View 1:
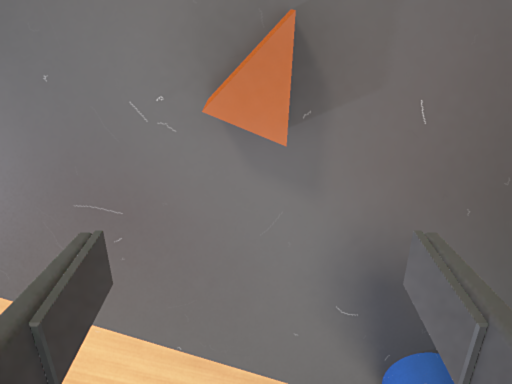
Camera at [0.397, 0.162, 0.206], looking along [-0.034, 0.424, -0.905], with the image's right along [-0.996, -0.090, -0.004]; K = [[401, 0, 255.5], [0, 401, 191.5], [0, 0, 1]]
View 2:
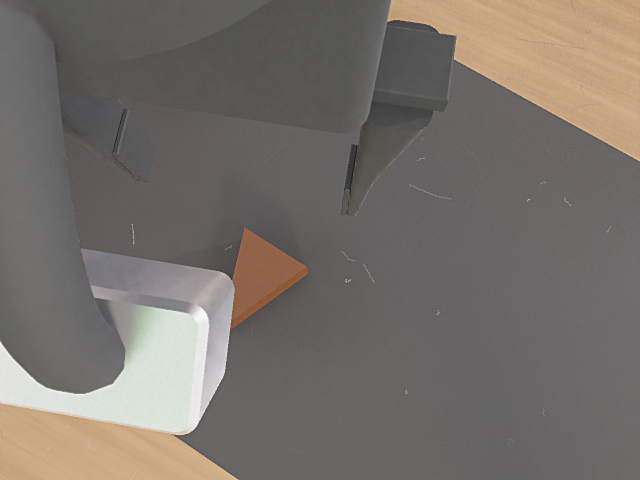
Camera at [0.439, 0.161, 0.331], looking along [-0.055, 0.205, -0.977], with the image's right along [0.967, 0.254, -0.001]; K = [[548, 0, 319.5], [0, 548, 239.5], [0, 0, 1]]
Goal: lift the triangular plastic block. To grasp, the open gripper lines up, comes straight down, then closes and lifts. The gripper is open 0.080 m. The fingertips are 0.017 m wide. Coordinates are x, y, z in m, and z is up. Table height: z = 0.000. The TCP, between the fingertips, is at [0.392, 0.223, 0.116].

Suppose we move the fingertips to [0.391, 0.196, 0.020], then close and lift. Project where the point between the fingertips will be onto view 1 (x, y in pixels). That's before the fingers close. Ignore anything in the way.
[265, 88]

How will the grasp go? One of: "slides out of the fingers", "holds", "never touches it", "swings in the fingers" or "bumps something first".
holds
